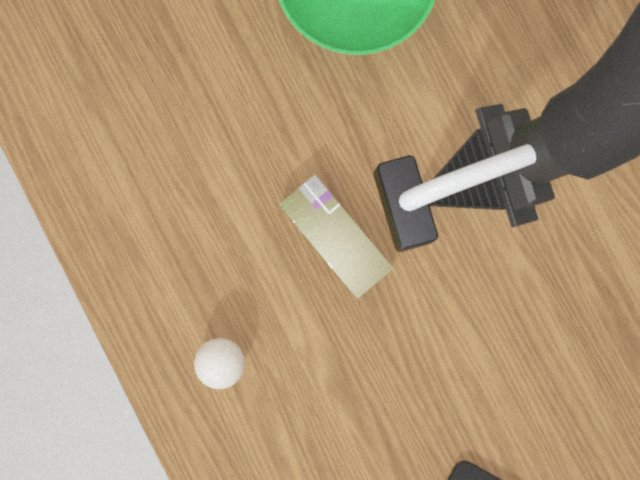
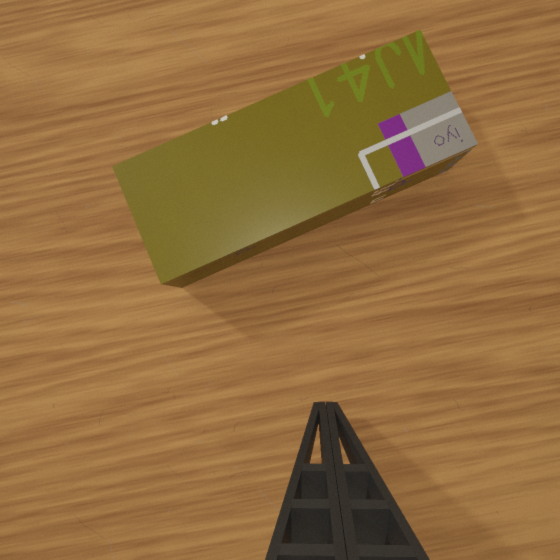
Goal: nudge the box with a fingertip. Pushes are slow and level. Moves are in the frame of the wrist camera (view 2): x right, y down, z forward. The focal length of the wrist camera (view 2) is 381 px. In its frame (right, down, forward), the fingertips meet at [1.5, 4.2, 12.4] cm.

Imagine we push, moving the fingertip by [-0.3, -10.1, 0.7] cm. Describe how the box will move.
It slides, and turns counterclockwise by about 30° (seen from above).
